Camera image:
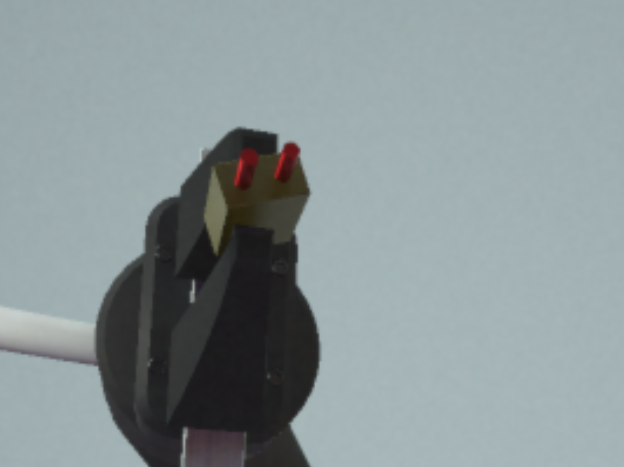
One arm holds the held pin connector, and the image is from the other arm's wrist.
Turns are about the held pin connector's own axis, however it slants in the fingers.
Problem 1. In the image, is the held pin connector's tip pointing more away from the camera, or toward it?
Toward
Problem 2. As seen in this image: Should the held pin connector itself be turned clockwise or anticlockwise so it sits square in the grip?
Clockwise
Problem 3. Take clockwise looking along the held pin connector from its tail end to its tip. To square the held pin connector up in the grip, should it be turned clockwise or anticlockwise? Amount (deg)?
20 degrees anticlockwise
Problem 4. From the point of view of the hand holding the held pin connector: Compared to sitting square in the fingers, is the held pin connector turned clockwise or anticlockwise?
Clockwise
